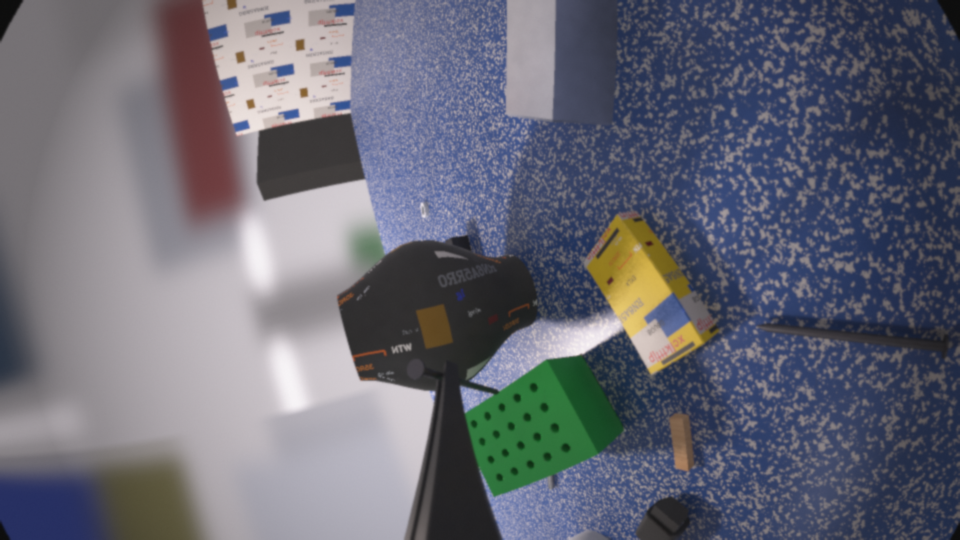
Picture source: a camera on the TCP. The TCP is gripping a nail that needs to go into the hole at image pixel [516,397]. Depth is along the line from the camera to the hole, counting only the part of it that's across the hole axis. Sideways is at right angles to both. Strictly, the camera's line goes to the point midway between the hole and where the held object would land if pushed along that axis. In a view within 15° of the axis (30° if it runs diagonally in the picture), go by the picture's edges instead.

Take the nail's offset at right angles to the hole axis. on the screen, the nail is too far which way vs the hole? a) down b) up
b
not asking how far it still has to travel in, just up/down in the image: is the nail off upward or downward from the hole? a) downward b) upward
b
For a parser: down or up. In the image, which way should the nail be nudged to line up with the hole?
down
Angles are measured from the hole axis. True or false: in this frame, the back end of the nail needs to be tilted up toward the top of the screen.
False
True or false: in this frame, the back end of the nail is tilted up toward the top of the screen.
True
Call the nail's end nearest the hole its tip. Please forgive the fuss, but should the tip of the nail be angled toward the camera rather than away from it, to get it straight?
Yes
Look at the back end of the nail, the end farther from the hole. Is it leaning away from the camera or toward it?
Toward it
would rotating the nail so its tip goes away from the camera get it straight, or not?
no
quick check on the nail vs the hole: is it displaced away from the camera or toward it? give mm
away from the camera, 3.7 mm
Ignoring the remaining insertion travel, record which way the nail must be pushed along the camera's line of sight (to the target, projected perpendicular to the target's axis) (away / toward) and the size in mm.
Toward, 3.7 mm
